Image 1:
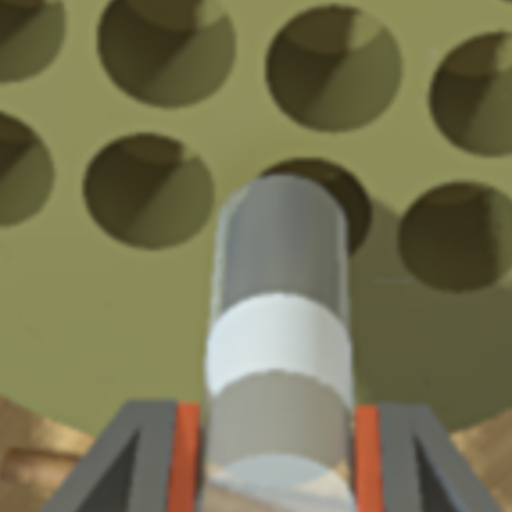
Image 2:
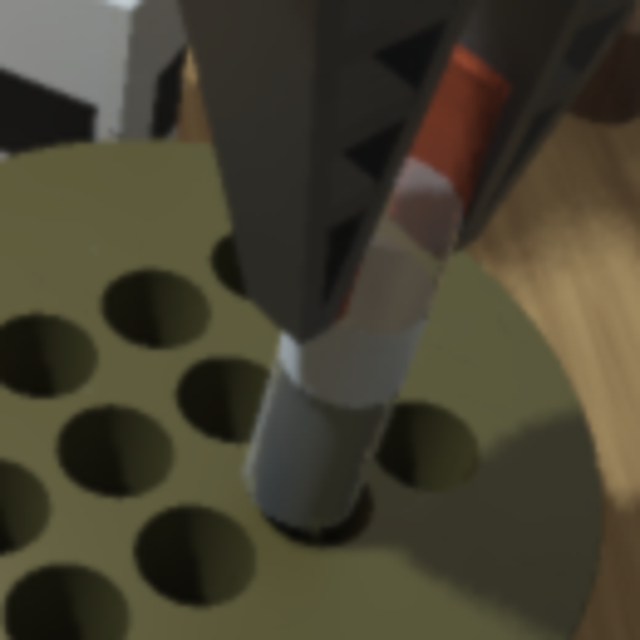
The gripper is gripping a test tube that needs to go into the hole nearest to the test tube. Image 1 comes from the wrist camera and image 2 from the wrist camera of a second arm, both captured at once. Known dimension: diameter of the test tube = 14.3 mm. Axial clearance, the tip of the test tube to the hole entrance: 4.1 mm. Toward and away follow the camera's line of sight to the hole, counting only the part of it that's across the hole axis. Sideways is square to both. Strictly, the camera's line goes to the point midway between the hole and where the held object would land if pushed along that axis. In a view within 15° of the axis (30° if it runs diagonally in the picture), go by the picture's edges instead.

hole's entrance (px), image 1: (306, 215)
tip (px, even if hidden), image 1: (281, 226)
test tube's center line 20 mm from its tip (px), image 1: (279, 329)
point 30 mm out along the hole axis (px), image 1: (307, 362)
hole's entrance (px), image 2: (314, 498)
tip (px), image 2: (300, 484)
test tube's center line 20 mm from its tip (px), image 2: (335, 380)
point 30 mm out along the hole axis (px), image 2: (363, 334)
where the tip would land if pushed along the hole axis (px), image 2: (294, 504)
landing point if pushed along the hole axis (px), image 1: (282, 208)

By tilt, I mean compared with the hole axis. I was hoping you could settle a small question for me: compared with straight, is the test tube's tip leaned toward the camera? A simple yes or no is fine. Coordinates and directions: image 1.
Yes

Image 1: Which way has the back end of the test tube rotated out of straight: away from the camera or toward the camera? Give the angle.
Away from the camera, 2°

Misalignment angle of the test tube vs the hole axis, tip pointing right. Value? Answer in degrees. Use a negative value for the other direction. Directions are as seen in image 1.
0

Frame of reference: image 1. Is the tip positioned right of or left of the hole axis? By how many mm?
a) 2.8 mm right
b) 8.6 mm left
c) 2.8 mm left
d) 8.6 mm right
c

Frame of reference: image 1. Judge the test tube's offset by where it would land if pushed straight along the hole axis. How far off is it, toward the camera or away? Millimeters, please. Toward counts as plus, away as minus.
+0.9 mm

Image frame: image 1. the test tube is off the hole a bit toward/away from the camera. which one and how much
toward, 0.9 mm

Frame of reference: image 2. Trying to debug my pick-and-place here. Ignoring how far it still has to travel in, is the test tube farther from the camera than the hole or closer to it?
Closer

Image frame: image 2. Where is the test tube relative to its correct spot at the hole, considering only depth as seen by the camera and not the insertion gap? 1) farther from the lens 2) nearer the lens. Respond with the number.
2

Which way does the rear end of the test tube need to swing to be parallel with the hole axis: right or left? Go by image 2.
left

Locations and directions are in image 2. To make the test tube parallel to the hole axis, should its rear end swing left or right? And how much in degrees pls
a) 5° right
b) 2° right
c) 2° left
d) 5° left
c
